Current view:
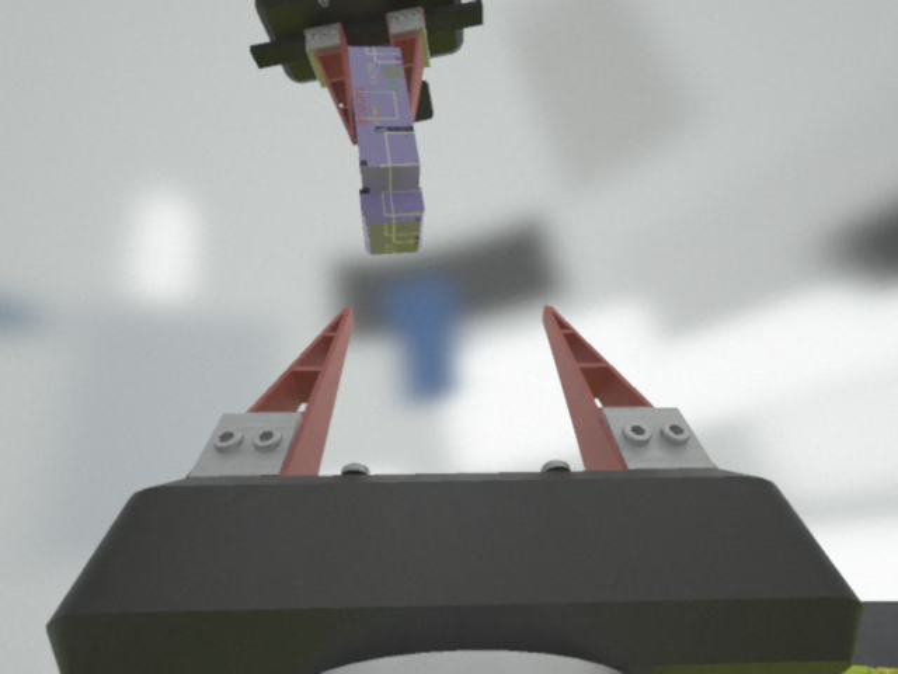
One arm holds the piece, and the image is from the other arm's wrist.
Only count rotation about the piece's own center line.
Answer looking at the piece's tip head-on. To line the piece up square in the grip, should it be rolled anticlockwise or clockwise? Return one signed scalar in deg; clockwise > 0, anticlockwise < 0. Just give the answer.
-12
